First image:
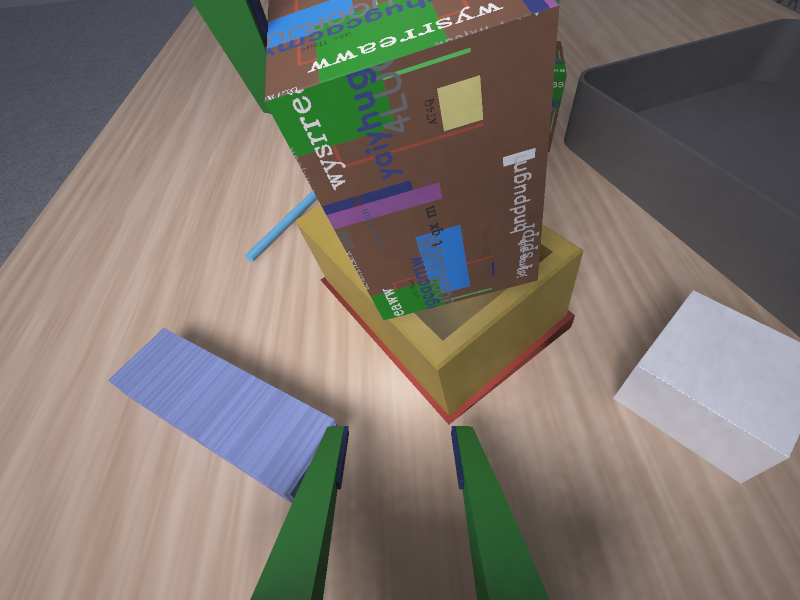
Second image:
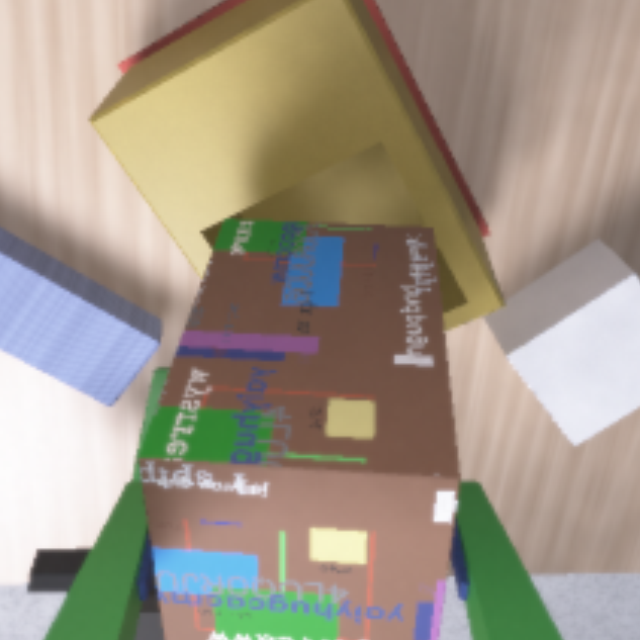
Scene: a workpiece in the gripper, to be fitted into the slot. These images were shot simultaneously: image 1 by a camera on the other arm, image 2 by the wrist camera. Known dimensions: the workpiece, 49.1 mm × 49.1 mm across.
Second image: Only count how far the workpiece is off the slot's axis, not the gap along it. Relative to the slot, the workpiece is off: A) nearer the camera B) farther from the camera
B
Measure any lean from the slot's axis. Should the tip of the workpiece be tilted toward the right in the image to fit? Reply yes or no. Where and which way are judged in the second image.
no
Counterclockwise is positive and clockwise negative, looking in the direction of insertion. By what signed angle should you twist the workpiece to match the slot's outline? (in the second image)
+29°
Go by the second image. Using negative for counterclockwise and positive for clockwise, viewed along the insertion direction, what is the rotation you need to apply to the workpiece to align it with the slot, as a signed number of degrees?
-29°
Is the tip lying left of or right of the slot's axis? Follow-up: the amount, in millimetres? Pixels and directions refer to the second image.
Left, 2.5 mm
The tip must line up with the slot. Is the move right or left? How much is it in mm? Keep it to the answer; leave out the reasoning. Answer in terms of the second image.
Right, 2.5 mm
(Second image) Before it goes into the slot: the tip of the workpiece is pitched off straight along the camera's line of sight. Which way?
Toward the lens
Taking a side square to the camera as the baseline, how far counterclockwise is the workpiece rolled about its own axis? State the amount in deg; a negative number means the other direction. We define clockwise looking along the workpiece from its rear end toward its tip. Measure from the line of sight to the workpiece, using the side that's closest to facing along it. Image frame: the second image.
4
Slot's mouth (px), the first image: (449, 254)
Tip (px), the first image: (442, 242)
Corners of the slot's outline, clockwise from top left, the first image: (355, 255), (454, 186), (553, 251), (442, 340)
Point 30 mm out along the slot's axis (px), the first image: (441, 192)
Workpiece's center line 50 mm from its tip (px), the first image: (413, 114)
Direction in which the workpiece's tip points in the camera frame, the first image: [0.23, 0.52, 0.83]
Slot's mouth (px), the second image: (336, 267)
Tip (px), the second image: (326, 308)
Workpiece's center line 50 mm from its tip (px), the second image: (310, 455)
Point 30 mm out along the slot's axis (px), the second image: (336, 334)
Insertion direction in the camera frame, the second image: [0.03, -0.48, 0.88]
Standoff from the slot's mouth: 12.2 mm
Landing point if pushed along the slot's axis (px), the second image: (327, 282)
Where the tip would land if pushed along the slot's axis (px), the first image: (445, 264)
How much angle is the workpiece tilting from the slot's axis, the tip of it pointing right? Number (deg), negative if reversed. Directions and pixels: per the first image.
3
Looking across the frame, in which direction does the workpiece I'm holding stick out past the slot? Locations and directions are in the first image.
To the left.
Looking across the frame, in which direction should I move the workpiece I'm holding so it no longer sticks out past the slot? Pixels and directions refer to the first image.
To the right.
